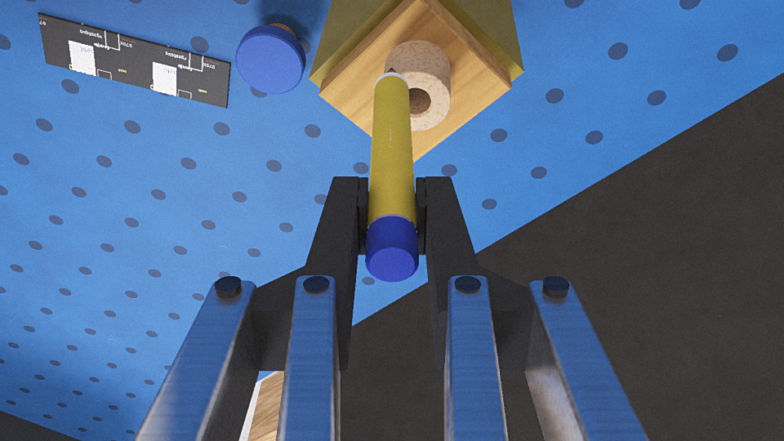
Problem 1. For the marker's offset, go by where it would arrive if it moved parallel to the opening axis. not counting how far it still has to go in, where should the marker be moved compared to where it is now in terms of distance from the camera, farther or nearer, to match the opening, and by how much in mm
farther, 19 mm
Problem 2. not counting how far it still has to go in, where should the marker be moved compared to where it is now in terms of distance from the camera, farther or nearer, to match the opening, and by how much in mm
farther, 19 mm
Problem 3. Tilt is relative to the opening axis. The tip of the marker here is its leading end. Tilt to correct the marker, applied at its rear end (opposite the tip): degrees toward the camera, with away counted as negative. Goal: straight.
-9°
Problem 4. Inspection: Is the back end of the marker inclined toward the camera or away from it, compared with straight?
The back end is inclined 9° toward the camera.
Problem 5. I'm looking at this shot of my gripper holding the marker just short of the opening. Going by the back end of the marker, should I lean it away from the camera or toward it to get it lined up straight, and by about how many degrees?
Away from the camera, 9°
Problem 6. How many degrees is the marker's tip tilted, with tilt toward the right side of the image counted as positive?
-3°
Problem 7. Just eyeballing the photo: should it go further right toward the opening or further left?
It should go further right.
